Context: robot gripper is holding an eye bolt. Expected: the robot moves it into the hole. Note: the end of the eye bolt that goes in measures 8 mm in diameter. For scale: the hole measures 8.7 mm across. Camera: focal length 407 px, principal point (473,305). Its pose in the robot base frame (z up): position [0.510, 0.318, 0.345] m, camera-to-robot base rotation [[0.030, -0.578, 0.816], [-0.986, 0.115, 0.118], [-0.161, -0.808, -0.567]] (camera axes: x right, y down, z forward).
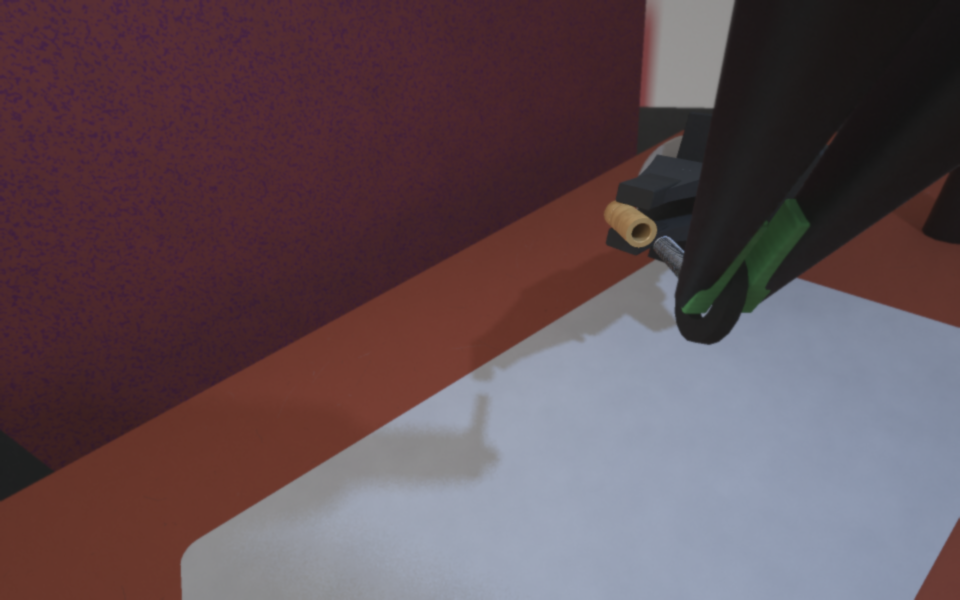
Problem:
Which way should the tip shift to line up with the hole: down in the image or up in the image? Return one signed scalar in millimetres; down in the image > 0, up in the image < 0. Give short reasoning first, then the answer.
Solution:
Tip at (663,245), hole at (641,232)
Gap along the axis ≈ 19.8 mm
Pushed straight in, it lands at (645,230)
Its miss has a component of 2.2 px up in the image
Scale that way ≈ 2.14 px/mm
Offset = 2.2 / 2.14 = 1.0 mm
=> 1.0
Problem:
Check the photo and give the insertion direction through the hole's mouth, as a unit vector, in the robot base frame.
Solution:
[0.99, 0.06, -0.13]
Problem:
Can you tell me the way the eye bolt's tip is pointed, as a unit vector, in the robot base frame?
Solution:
[0.99, -0.04, -0.13]
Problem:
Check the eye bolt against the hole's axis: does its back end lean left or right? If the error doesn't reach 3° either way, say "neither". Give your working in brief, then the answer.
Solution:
Tip at (663,245)
50 mm back along its center line: (713,300)
If it were straight, that would be at (730,298)
The difference has a component of 16.2 px left
At about 3.21 px/mm, that's 16.2 / 3.21 = 5.0 mm
Its back end leans asin(5.0 / 50) = 6° that way, so its tip points right
=> Left
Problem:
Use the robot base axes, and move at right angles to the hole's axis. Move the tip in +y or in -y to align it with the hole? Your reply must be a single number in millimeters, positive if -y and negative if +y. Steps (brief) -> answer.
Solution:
Move right ≈ -1.5 mm, along [0.04, -0.99, -0.16]
Move down in the image ≈ 1.0 mm, along [-0.13, 0.16, -0.98]
y: -1.5 × -0.99 + 1.0 × 0.16 = 1.6 mm
=> -1.6
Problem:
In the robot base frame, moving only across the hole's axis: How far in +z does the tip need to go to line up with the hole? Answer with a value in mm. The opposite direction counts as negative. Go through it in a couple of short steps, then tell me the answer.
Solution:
Move right ≈ -1.5 mm, along [0.04, -0.99, -0.16]
Move down in the image ≈ 1.0 mm, along [-0.13, 0.16, -0.98]
z: -1.5 × -0.16 + 1.0 × -0.98 = -0.7 mm
=> -0.7
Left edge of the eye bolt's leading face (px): (653,244)
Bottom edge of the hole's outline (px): (639,241)
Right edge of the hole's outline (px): (650,232)
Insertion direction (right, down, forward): [-0.01, -0.46, 0.89]
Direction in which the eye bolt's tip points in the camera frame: [0.09, -0.47, 0.88]
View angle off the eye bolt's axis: 27°
